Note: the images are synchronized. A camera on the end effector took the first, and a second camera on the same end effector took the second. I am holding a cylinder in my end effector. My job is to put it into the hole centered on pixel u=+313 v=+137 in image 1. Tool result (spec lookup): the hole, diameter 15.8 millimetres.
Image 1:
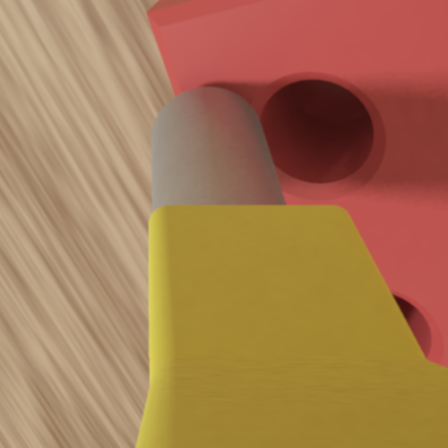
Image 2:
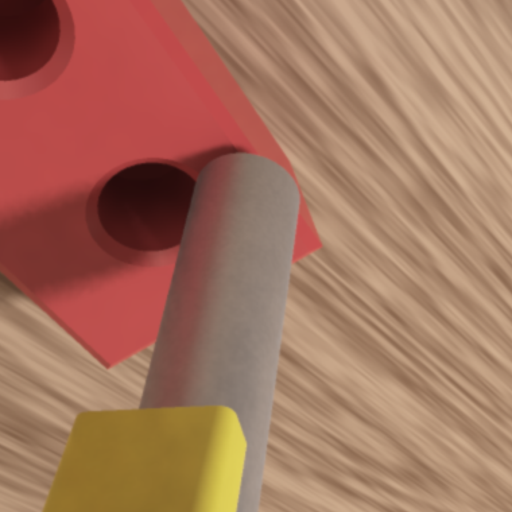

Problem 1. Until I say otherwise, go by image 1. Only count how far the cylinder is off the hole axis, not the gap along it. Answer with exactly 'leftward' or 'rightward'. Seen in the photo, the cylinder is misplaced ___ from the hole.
leftward
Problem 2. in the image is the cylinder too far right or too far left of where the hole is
too far left
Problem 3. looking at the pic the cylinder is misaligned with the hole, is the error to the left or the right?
to the left
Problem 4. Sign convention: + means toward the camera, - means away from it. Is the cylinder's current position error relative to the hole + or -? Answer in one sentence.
The error is -.
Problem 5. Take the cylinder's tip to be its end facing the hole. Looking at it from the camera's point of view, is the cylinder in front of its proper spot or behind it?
behind
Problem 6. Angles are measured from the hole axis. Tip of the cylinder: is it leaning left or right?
Left.
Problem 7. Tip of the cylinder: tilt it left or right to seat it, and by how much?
Right by 15°
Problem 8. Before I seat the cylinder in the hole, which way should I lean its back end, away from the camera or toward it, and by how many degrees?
Away from the camera, by 10 degrees.
